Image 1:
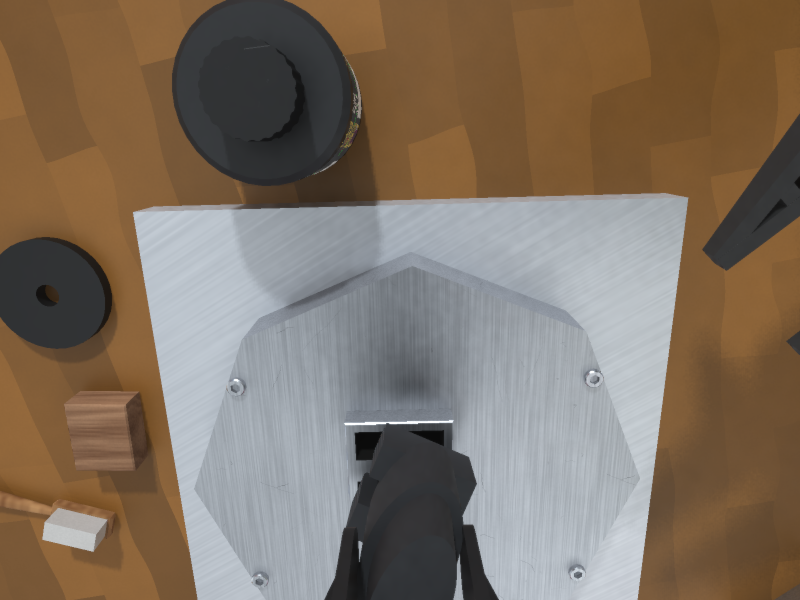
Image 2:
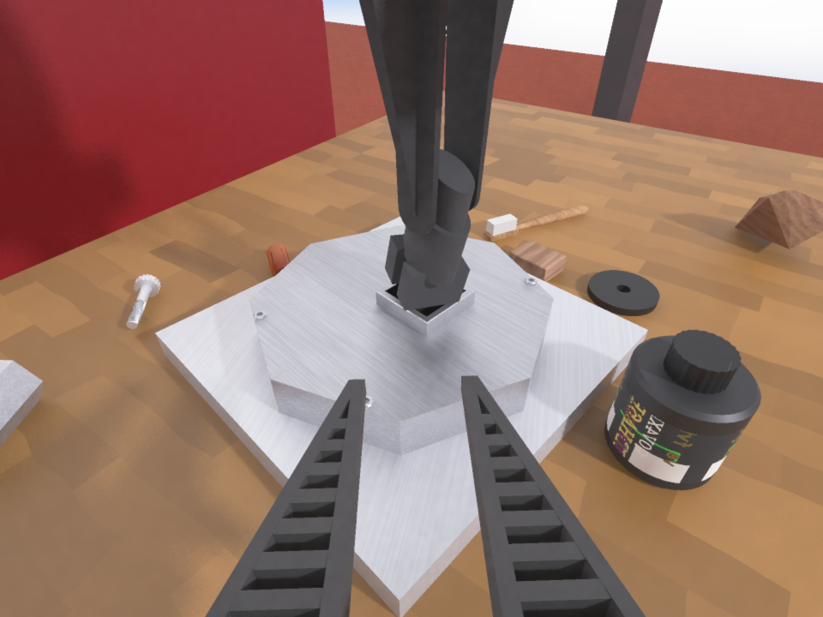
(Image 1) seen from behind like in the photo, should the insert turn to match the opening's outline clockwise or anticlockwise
anticlockwise
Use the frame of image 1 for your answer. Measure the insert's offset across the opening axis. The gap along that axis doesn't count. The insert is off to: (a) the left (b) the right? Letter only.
b
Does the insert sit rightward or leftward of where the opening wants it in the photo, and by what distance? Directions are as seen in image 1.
Rightward, 3.2 mm
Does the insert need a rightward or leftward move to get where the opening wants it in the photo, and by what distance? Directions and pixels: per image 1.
Leftward, 3.2 mm
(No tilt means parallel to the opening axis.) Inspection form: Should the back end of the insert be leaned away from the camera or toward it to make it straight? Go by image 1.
The back end should be leaned 13° away from the camera.
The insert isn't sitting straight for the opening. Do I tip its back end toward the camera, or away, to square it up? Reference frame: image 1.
Away
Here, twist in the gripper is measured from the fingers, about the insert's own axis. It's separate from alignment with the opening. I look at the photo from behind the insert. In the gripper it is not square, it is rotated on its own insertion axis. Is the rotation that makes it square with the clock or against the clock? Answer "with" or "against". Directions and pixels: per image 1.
against
